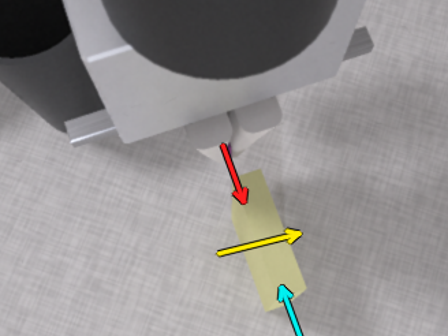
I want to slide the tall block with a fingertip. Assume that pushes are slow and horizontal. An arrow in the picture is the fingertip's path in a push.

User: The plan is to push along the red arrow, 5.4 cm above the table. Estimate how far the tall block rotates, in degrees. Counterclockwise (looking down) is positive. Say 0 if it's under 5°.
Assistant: 0
